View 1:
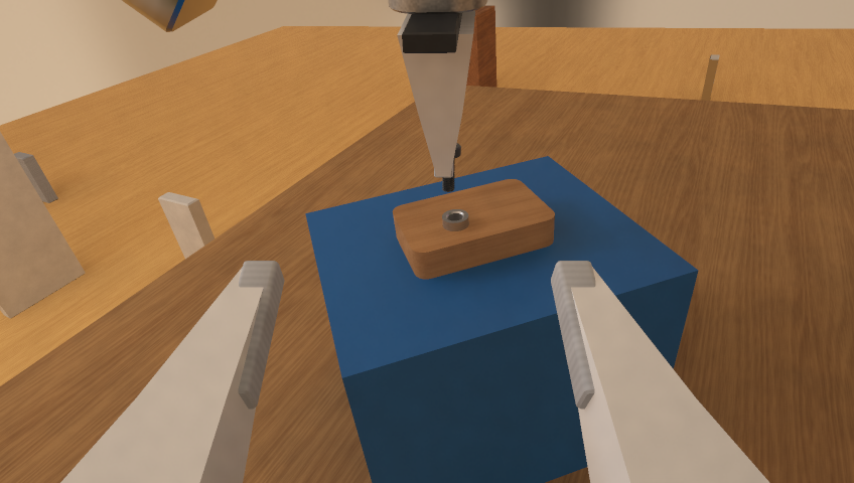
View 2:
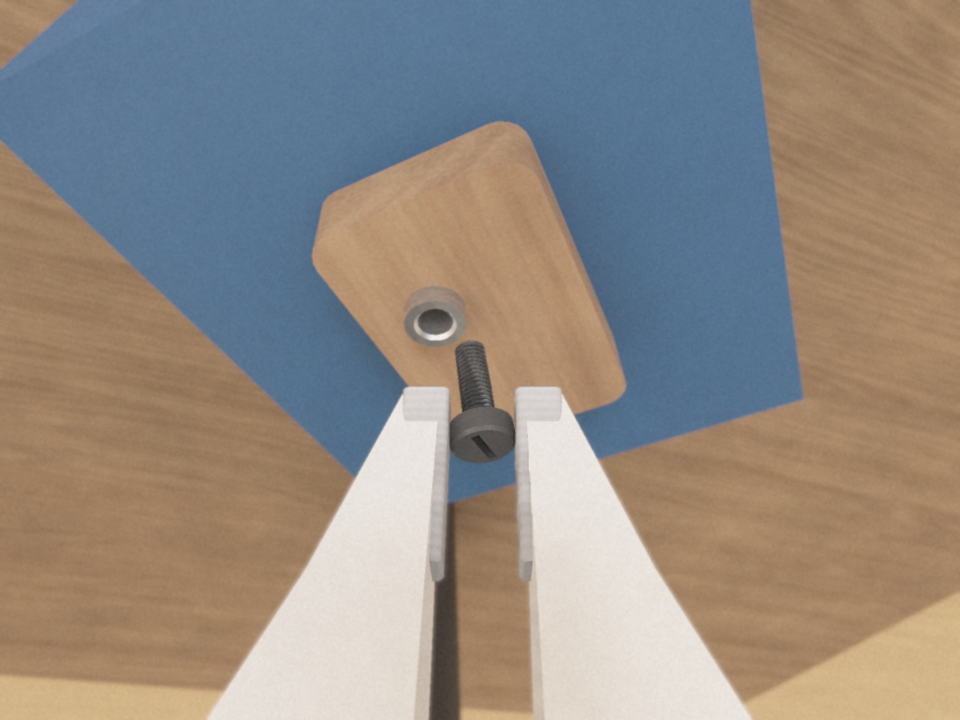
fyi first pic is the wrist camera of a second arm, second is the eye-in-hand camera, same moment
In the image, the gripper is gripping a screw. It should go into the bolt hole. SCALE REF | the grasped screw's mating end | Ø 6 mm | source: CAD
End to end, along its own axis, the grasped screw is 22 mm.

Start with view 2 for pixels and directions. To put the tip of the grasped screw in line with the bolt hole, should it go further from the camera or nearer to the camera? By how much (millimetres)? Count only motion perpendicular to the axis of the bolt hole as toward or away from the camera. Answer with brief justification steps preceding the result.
View 2: tip at (469, 349), bolt hole at (435, 324)
View 1: tip at (448, 189), bolt hole at (455, 215)
Let g be the gap along the axis, d the offset away from view 2's camera, and s the offset to the right in view 2
s ≈ 6.7 mm
In view 2 it looks 4.8 mm out along the axis: 0.67 g + 0.74 d - 0.03 s = 4.8
In view 1 it looks 12.8 mm out along the axis: 0.85 g - 0.06 d + 0.52 s = 12.8
Solving: g = 10.8 mm, d = -3.0 mm
Answer: 3.0 mm further
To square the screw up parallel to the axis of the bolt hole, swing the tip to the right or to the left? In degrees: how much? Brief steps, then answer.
Tip at (469, 349)
20 mm back along its center line: (482, 437)
If it were straight, that would be at (474, 432)
The difference has a component of 8.2 px to the right
At about 5.86 px/mm, that's 8.2 / 5.86 = 1.4 mm
Its back end leans asin(1.4 / 20) = 4° that way, so its tip points to the left
Answer: 4° right
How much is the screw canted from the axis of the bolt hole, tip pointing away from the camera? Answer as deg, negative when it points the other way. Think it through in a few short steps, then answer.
Tip at (469, 349)
20 mm back along its center line: (482, 437)
If it were straight, that would be at (474, 432)
The difference has a component of 5.4 px further from the camera
At about 3.64 px/mm, that's 5.4 / 3.64 = 1.5 mm
Its back end leans asin(1.5 / 20) = 4° that way, so its tip points nearer to the camera
Answer: -4
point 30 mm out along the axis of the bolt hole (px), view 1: (450, 158)
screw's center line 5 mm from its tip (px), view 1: (448, 179)
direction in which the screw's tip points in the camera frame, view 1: [0.02, 0.86, 0.51]
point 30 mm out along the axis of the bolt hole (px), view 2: (435, 441)
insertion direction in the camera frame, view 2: [-0.06, -0.71, 0.70]
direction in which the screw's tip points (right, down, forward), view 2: [-0.13, -0.76, 0.64]
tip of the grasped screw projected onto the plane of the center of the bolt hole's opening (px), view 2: (467, 312)
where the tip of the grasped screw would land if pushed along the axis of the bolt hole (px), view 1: (450, 208)
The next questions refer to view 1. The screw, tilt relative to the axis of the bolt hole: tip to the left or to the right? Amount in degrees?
5° left
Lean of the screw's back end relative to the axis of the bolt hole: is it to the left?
no
